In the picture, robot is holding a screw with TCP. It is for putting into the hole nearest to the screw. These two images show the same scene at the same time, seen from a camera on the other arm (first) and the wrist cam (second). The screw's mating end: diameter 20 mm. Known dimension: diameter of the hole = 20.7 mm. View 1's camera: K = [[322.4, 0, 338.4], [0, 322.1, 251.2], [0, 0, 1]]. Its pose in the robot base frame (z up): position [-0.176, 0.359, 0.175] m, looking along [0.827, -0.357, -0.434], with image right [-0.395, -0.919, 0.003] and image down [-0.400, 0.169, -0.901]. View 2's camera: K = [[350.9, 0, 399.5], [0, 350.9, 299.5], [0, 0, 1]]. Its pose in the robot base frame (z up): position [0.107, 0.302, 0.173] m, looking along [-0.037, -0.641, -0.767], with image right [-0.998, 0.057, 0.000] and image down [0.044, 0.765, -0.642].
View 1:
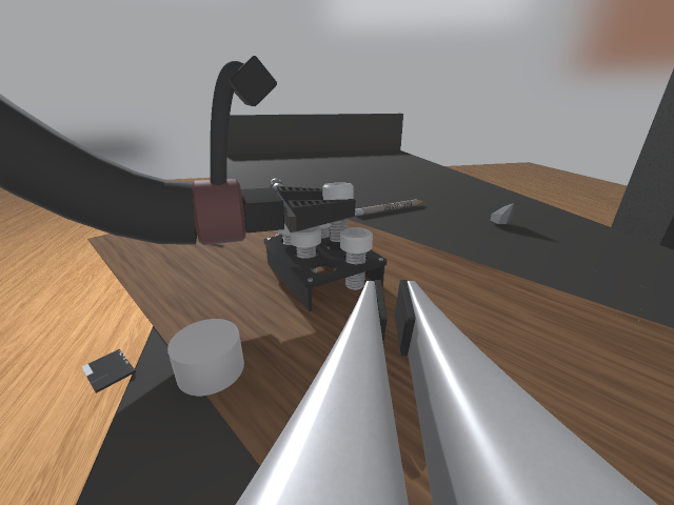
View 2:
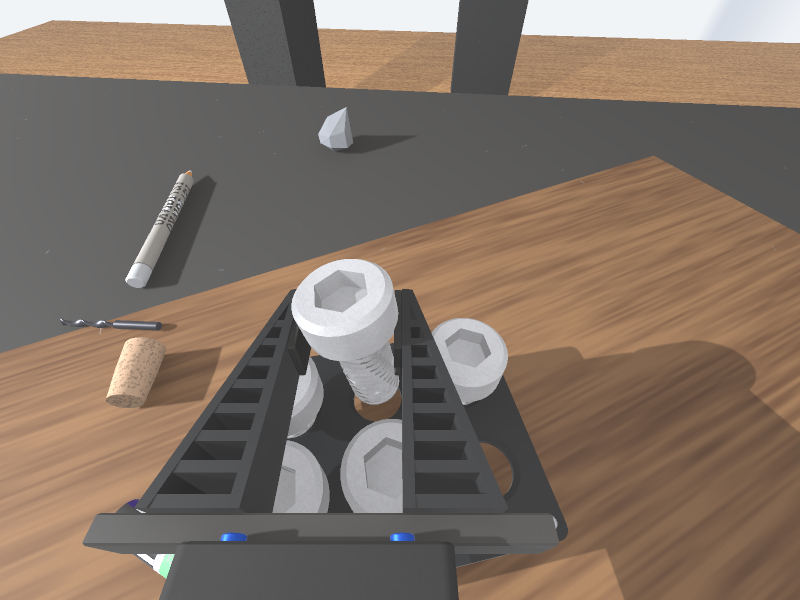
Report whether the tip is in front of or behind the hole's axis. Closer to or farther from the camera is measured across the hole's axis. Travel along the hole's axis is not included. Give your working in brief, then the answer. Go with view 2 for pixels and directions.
View 2: tip at (376, 383), hole at (377, 395)
View 1: tip at (339, 239), hole at (336, 245)
Let g be the gap along the axis, d the offset away from view 2's camera, and s the offset to the right in view 2
s ≈ 0.3 mm
In view 2 it looks 5.0 mm out along the axis: 0.42 g + 0.91 d = 5.0
In view 1 it looks 6.1 mm out along the axis: 0.91 g + 0.2 d - 0.37 s = 6.1
Solving: g = 6.3 mm, d = 2.6 mm
Answer: Behind
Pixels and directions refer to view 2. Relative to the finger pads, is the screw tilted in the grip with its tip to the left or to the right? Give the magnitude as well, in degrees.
8° right
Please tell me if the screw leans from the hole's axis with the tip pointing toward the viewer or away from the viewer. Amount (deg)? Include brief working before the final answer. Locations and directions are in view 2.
If it were straight, the screw would be seen about 27° from end-on
It's seen about 30° from end-on
Its back end leans 30 - 27 = 3° away from the viewer, so its tip points toward the viewer
Answer: 3° toward
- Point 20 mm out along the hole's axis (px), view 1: (336, 227)
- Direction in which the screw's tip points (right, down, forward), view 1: [0.02, 0.95, 0.31]
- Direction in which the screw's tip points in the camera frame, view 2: [0.14, 0.65, 0.75]
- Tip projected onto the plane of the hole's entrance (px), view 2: (377, 390)
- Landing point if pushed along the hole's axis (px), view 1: (339, 244)
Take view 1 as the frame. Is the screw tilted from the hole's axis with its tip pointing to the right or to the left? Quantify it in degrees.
1° right
